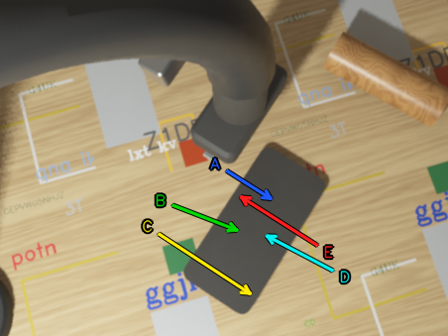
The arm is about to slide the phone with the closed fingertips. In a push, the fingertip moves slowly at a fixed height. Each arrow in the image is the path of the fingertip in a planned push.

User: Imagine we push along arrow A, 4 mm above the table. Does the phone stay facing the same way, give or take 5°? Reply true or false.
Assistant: false
